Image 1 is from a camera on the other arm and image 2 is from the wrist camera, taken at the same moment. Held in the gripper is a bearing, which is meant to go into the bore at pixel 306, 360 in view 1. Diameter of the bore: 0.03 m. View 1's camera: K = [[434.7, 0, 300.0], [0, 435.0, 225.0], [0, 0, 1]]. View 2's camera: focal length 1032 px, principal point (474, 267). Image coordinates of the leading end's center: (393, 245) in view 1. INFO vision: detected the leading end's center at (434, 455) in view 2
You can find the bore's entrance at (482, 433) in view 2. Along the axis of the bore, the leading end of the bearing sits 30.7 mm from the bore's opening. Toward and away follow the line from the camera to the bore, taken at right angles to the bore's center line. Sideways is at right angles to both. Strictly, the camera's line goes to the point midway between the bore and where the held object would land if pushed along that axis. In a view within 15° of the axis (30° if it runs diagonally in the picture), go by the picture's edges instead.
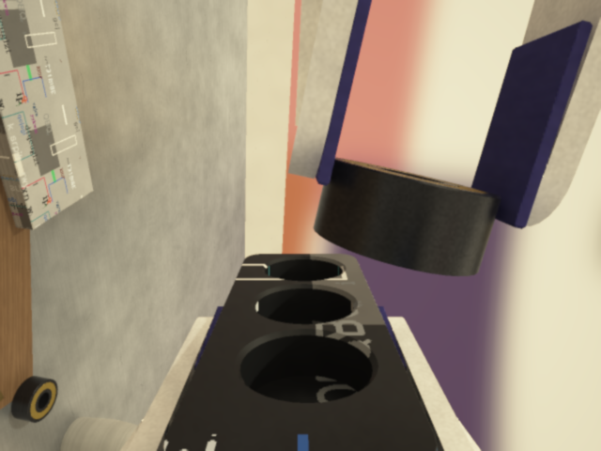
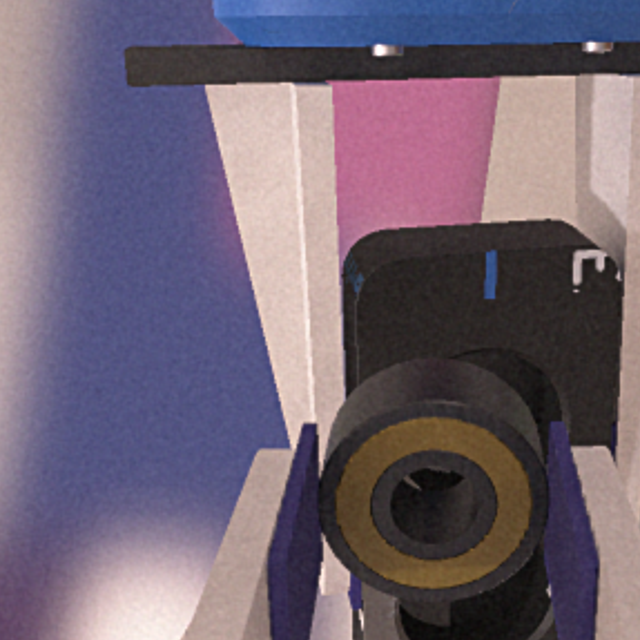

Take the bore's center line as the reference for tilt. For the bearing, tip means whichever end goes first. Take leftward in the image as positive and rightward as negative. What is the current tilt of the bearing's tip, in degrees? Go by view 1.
12°
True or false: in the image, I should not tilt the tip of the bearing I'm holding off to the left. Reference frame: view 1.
True
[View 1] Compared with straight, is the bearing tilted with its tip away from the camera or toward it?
It's tilted with its tip toward the camera.
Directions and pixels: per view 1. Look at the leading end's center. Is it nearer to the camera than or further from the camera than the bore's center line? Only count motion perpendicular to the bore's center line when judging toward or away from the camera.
nearer
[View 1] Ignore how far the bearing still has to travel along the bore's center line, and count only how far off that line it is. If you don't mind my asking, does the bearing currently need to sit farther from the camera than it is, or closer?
farther
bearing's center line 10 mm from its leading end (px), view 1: (407, 191)
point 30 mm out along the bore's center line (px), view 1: (306, 231)
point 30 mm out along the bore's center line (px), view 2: (535, 526)
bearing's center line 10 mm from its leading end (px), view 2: (434, 494)
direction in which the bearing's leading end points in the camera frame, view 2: [-0.04, -0.33, 0.94]
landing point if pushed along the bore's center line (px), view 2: (394, 366)
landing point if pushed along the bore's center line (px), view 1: (386, 397)
